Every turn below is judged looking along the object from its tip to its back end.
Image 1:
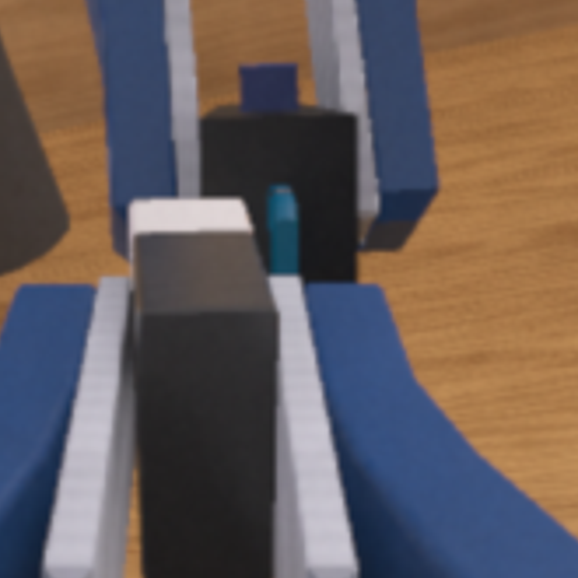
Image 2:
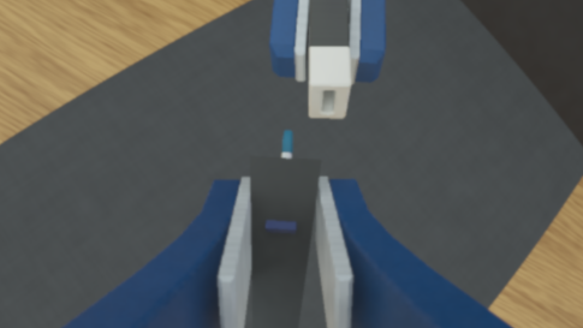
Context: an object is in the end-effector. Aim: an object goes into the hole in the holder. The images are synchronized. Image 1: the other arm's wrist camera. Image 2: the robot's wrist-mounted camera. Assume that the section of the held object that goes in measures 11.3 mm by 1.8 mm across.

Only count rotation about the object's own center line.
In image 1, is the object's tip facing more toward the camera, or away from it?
Toward
